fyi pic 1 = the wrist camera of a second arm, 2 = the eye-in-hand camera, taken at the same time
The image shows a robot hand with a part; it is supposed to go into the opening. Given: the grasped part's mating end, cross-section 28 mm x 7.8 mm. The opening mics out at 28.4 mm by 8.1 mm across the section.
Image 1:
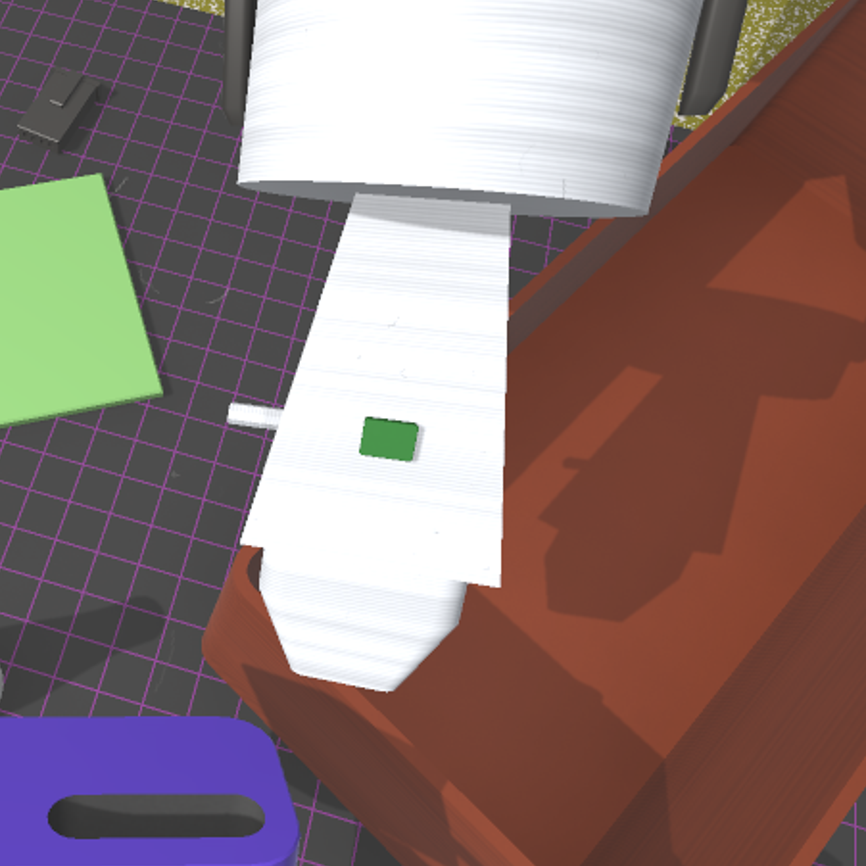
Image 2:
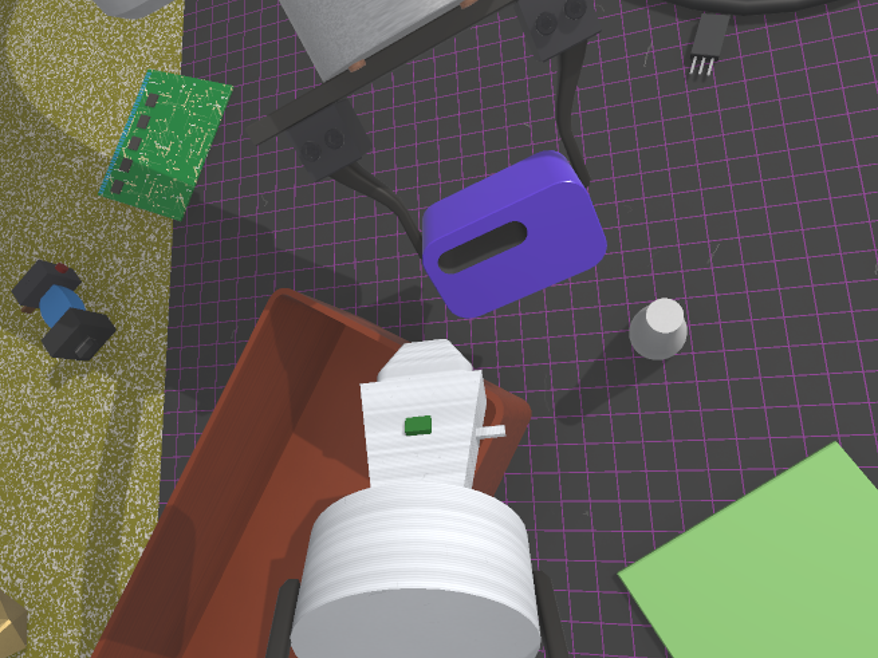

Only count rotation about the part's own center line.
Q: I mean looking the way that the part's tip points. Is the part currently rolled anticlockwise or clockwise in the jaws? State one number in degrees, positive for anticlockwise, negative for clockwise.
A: 10
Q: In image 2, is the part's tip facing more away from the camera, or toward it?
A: Away
